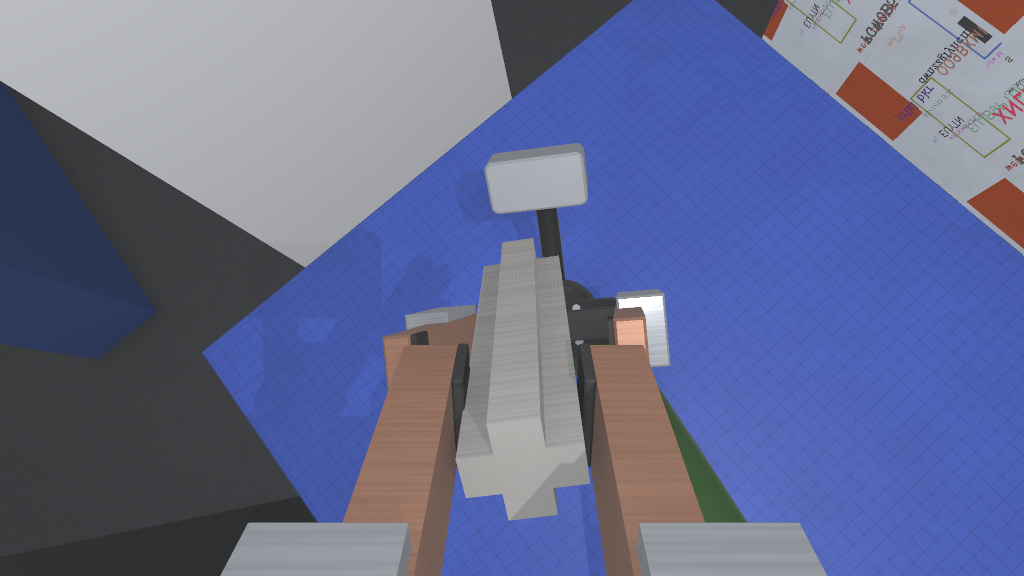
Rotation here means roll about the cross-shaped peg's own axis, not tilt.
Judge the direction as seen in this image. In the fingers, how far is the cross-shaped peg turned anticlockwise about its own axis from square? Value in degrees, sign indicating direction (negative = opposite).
9
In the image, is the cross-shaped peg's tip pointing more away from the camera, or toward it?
Away
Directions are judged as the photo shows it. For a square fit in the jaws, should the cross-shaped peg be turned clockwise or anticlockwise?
Clockwise
